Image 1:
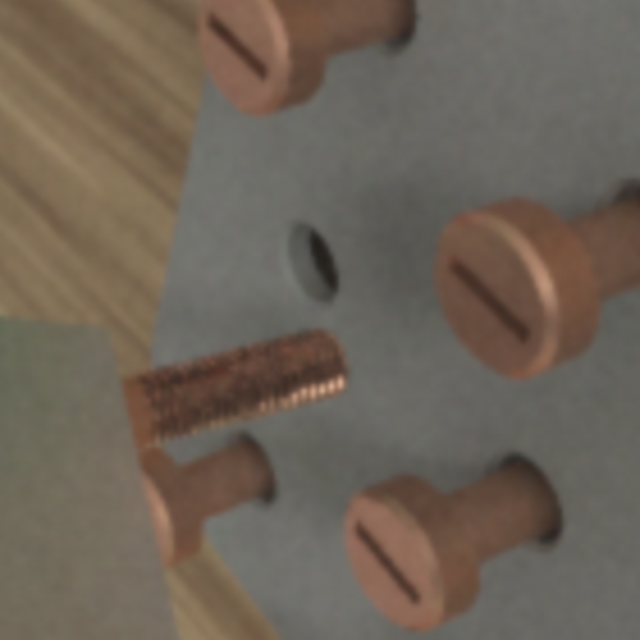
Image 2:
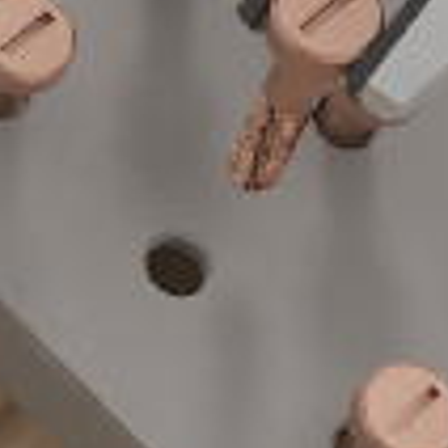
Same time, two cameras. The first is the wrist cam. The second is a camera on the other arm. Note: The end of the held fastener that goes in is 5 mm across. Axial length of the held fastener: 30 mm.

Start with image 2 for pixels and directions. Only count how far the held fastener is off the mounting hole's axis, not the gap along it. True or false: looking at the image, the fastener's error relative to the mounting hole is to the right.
True
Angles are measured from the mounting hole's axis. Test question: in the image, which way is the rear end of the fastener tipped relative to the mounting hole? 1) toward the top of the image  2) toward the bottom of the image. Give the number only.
1
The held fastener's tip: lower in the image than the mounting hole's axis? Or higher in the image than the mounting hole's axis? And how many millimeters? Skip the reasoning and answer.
7 mm higher
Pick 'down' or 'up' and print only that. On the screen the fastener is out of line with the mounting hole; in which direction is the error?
up
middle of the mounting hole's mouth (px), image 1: [307, 265]
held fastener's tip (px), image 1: [327, 361]
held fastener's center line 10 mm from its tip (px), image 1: [207, 393]
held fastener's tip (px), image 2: [253, 171]
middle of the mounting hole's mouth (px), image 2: [178, 265]
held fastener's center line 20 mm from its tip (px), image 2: [301, 69]
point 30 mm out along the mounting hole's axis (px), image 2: [282, 131]
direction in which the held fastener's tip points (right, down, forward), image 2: [0.03, 0.44, 0.90]
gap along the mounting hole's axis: 6 mm
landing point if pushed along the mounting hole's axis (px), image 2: [234, 195]
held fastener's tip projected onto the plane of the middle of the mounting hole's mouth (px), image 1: [391, 337]
